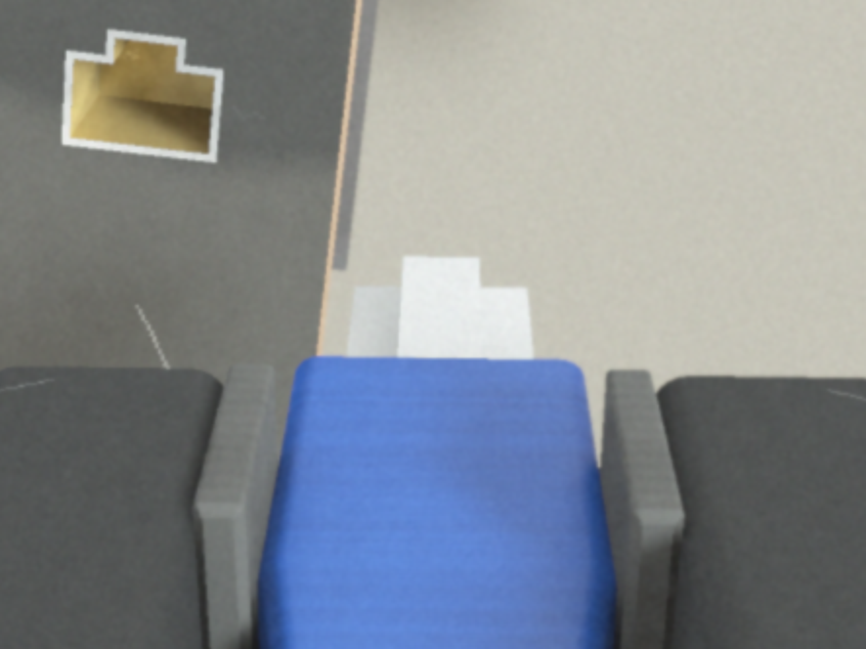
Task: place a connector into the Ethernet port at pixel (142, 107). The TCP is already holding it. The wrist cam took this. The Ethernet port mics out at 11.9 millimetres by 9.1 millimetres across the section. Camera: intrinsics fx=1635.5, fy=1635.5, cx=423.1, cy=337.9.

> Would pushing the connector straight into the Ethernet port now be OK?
Not yet. Tilt the connector's back end 4 deg towards the camera, pivoting on its tip. Turn it 7 deg clockwise, as seen from its back end. Shift the connector 0.026 m left and 0.002 m towards the camera. Then guide it straight in.
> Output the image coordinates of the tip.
[440, 329]
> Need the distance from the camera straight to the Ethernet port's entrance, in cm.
14.1 cm
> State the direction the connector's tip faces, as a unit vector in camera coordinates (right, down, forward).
[0.02, -0.45, 0.89]
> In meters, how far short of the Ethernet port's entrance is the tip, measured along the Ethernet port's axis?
0.031 m
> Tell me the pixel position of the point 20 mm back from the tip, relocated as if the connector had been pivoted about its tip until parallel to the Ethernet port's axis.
[449, 460]
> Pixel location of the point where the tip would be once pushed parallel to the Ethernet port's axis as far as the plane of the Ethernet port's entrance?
[431, 193]
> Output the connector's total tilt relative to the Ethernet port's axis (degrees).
5
